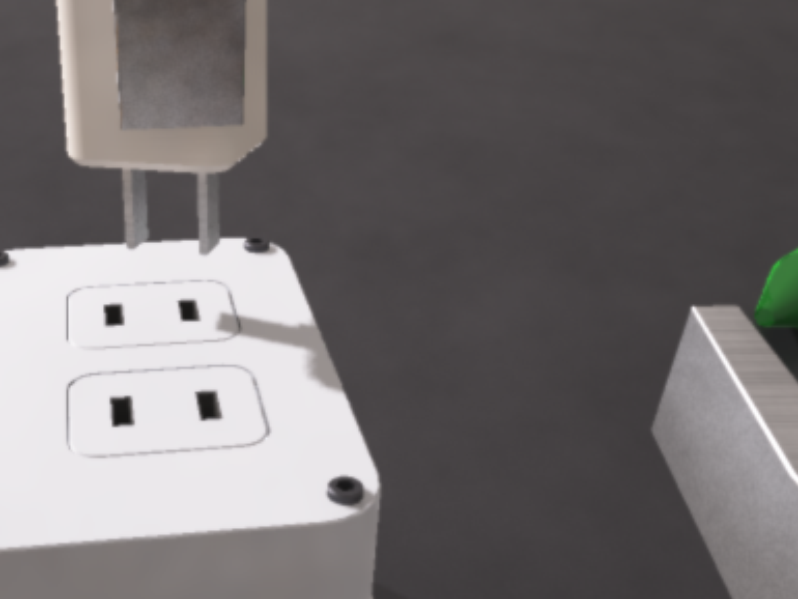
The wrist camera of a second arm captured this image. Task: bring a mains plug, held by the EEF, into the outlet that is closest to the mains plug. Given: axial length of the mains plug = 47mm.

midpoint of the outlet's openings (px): (151, 312)
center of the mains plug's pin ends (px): (173, 247)
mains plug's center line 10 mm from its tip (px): (171, 188)
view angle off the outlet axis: 63°
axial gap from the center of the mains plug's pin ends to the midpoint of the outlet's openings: 10.8 mm
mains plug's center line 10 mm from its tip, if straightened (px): (171, 191)

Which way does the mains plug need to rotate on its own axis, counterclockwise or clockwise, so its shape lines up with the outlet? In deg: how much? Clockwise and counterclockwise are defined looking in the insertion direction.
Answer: 24° counterclockwise

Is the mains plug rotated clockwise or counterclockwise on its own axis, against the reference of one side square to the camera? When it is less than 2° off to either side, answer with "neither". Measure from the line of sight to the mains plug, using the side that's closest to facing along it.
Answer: clockwise

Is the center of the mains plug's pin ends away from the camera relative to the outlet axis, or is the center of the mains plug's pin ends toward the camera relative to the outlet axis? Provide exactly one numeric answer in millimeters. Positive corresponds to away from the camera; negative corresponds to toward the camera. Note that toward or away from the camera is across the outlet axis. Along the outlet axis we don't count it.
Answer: 2.1

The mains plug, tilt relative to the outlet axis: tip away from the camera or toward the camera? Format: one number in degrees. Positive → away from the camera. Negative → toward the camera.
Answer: -7

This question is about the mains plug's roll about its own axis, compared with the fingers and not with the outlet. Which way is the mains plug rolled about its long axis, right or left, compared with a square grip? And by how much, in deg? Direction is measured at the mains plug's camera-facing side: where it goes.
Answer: 23° left
